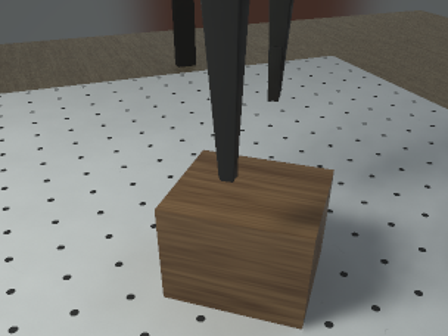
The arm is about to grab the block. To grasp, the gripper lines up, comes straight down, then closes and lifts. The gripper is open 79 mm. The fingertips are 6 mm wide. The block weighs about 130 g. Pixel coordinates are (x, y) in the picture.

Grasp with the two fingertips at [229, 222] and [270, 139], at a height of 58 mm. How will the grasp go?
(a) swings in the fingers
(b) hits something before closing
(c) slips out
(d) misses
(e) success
d
